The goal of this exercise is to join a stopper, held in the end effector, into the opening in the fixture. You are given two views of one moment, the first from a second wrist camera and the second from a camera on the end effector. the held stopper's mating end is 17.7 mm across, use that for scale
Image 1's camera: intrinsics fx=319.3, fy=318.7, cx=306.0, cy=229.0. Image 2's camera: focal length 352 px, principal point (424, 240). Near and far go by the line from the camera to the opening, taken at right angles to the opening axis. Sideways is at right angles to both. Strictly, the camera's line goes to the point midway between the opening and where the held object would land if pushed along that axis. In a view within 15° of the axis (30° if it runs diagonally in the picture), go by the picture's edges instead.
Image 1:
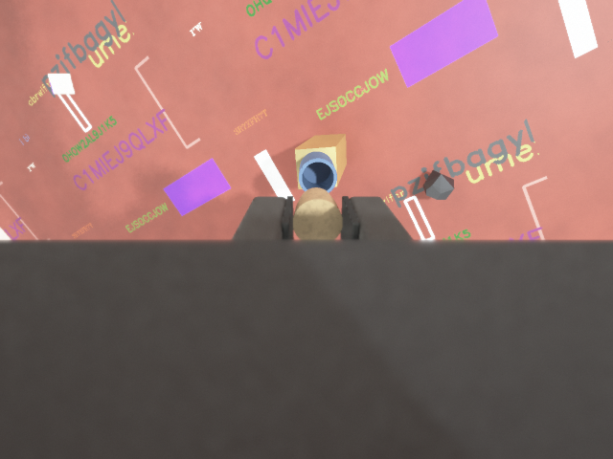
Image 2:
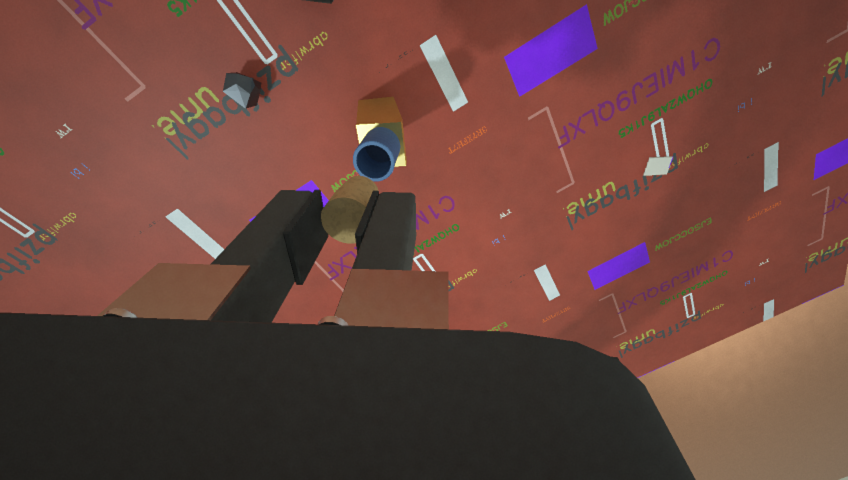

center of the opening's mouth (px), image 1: (317, 178)
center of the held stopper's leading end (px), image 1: (315, 203)
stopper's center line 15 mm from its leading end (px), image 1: (316, 214)
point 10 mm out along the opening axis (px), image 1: (318, 182)
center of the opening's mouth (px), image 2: (373, 162)
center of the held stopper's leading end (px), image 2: (361, 192)
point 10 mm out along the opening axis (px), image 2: (370, 169)
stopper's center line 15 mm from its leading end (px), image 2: (353, 209)
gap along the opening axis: 41.4 mm
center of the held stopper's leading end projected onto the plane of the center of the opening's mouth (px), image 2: (377, 158)
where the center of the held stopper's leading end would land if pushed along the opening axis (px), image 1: (313, 181)
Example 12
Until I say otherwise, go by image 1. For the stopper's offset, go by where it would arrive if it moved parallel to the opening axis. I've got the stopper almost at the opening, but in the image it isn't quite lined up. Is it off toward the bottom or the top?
bottom
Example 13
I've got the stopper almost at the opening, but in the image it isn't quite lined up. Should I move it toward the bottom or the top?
top
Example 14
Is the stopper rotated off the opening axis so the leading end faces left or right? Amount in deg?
0°
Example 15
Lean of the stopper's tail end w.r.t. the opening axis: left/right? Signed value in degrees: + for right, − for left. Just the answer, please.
0
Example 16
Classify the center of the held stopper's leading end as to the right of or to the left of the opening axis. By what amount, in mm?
2.2 mm left
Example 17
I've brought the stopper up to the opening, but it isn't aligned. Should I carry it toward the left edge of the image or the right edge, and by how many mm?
The right edge, 2.2 mm
